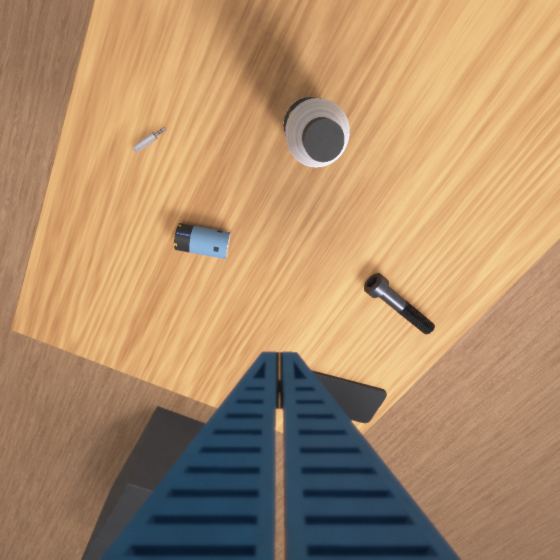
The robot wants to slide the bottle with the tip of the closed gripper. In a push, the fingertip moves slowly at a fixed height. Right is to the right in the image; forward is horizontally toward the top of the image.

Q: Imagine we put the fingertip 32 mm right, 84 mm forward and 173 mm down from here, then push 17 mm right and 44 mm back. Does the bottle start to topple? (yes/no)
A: yes
